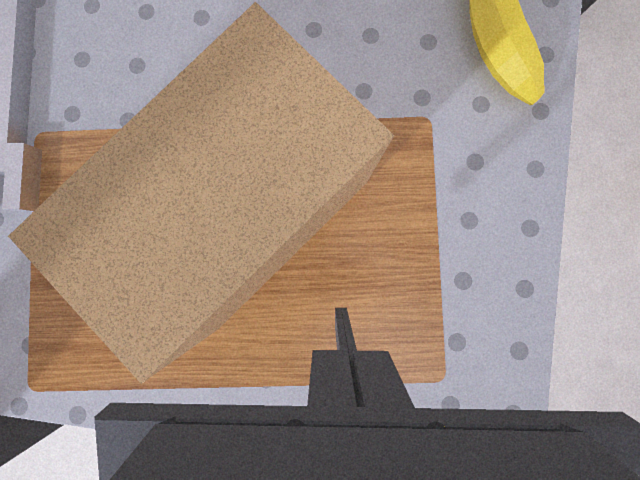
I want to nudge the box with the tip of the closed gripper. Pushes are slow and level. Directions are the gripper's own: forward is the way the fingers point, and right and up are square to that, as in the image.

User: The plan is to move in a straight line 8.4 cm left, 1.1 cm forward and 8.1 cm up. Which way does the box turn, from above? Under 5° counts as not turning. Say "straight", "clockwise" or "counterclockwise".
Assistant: straight

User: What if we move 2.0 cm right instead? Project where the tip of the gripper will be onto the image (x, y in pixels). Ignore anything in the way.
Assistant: (373, 316)
